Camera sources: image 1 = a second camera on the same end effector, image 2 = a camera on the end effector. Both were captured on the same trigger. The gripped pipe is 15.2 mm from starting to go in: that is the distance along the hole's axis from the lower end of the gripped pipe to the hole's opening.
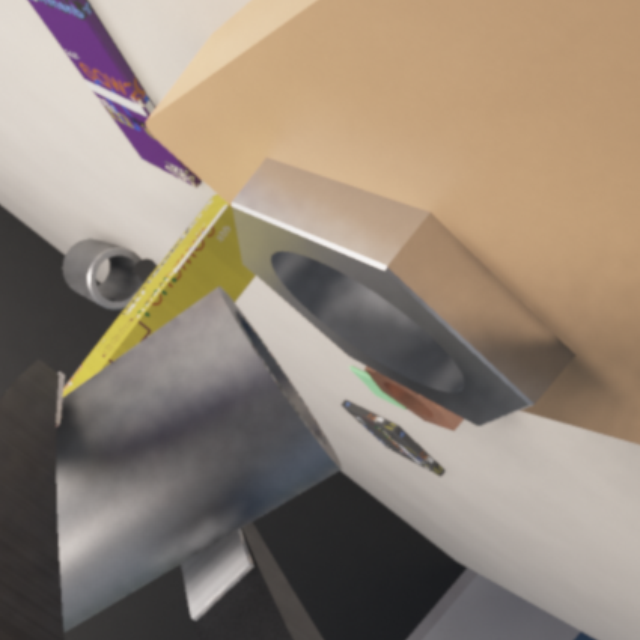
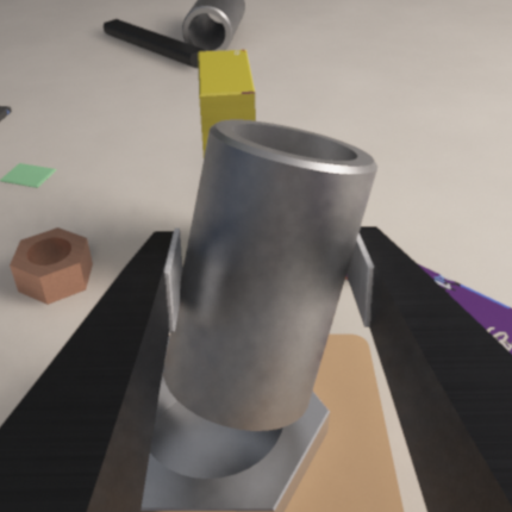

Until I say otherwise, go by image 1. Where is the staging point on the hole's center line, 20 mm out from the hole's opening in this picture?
(283, 420)

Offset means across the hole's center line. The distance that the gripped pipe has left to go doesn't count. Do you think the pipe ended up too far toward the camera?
Yes

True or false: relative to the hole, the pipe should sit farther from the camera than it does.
True

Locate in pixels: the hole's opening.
(362, 323)

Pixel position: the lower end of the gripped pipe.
(280, 376)

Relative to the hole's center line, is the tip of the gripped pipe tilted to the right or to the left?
Right

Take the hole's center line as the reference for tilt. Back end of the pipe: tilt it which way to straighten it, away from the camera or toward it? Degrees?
Toward the camera, 10°

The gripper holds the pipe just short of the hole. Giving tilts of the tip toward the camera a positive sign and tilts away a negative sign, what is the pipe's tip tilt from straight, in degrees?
+10°

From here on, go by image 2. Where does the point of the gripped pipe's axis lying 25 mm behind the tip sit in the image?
(260, 283)

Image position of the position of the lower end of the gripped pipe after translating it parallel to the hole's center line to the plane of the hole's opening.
(238, 420)

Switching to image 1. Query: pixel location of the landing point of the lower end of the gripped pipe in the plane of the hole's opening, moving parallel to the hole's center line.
(342, 298)

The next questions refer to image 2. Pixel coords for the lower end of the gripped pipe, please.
(236, 380)

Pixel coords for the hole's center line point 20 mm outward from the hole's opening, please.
(207, 356)

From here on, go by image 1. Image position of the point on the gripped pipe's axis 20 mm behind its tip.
(175, 444)

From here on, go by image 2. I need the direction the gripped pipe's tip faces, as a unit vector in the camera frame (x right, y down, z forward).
[-0.20, 0.92, 0.33]

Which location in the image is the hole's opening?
(211, 410)

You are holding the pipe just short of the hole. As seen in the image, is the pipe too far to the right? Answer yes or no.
Yes
